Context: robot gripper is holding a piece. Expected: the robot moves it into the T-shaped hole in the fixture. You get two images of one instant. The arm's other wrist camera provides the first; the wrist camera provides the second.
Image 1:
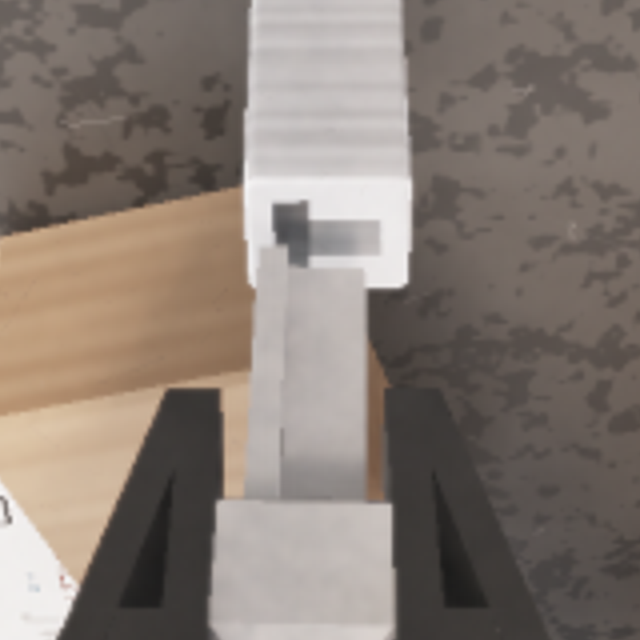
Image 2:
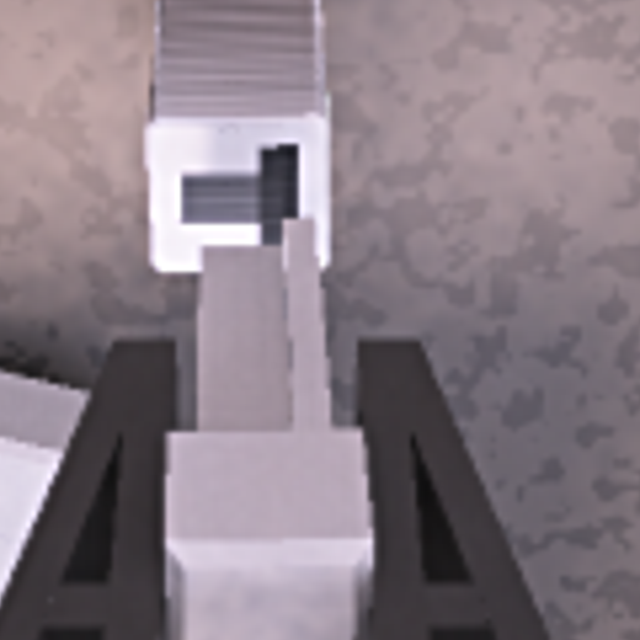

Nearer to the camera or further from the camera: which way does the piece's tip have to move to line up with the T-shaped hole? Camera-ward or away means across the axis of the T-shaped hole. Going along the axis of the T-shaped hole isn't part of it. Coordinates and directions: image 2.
nearer

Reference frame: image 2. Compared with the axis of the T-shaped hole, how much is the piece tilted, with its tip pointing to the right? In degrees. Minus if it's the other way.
-1

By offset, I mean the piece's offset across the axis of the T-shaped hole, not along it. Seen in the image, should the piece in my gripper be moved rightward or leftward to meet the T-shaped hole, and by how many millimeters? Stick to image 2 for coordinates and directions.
Leftward, 1.3 mm

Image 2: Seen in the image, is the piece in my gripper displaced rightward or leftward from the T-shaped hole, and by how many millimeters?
Rightward, 1.3 mm

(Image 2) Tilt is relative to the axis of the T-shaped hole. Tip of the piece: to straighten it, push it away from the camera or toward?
Away
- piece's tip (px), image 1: [311, 283]
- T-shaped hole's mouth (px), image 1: [328, 238]
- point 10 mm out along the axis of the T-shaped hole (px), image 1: [328, 335]
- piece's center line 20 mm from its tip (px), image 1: [306, 494]
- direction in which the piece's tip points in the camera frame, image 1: [0.02, -0.69, 0.72]
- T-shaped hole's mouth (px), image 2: [239, 198]
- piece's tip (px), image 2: [257, 265]
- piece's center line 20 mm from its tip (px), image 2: [263, 452]
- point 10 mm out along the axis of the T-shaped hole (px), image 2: [238, 274]
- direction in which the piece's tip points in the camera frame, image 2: [-0.02, -0.51, 0.86]
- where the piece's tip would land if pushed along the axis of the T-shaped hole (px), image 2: [257, 218]
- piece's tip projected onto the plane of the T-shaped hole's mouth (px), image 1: [311, 223]
